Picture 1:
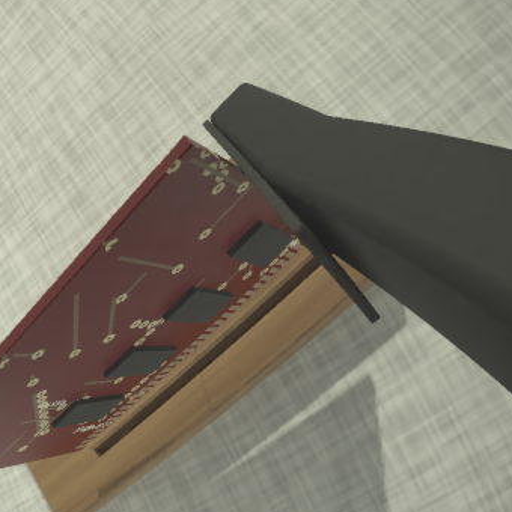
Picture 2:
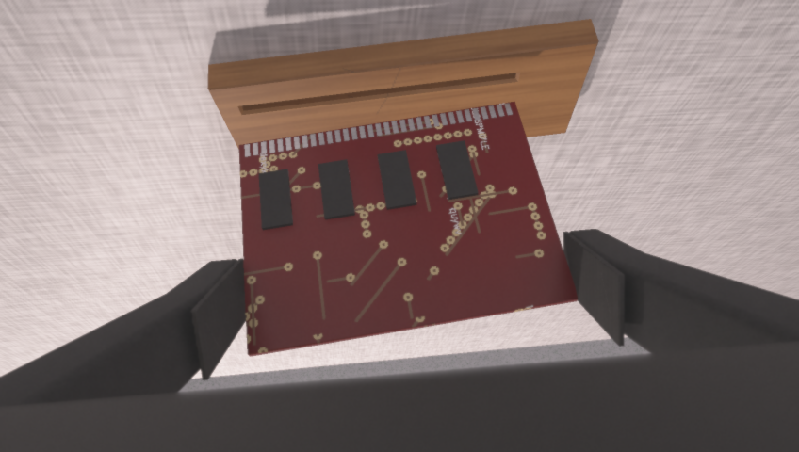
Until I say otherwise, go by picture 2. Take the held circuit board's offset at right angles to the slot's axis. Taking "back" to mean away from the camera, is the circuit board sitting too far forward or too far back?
too far back

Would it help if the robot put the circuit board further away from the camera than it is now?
No

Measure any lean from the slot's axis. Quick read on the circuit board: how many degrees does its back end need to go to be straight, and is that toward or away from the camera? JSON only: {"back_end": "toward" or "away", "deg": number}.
{"back_end": "away", "deg": 1.7}

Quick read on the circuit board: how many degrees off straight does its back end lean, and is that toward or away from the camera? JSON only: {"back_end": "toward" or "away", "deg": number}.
{"back_end": "toward", "deg": 1.7}

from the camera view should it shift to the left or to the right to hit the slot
to the right

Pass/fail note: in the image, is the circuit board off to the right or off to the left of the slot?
Off to the left

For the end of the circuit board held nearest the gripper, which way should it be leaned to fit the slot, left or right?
left
